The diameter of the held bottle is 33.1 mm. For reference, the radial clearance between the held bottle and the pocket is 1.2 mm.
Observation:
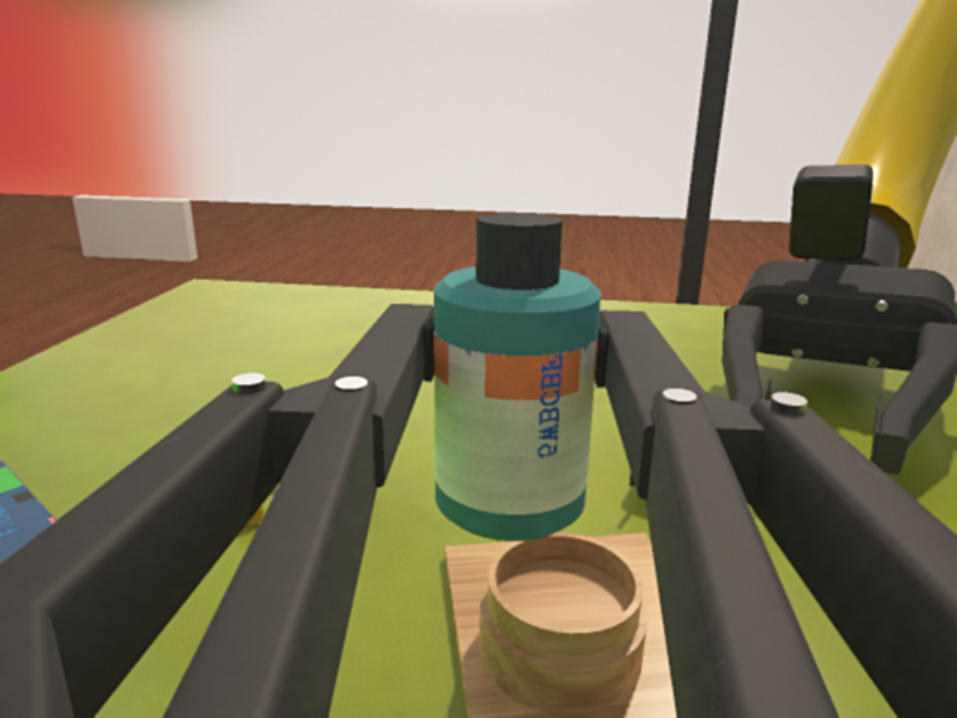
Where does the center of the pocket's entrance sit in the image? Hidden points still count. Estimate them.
(564, 577)
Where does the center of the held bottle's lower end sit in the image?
(509, 503)
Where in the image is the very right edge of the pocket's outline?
(635, 583)
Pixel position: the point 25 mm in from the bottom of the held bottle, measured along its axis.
(513, 399)
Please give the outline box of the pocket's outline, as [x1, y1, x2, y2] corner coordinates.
[495, 536, 635, 627]
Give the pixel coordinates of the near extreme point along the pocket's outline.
(565, 627)
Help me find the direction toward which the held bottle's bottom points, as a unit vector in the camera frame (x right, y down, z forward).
[-0.02, 0.94, 0.34]
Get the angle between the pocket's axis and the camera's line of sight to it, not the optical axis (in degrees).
52°
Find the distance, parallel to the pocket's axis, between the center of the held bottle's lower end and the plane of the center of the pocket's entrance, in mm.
29.6 mm
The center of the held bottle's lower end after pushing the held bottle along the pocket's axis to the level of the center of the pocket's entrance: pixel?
(505, 610)
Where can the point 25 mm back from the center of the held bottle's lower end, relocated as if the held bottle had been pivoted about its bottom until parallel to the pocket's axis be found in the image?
(513, 400)
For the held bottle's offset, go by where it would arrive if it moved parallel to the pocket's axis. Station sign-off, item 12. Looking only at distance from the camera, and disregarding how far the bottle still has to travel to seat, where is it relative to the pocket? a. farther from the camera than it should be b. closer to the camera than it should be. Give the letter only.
b
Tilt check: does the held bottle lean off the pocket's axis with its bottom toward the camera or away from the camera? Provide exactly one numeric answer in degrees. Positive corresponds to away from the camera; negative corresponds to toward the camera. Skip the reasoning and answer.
-1
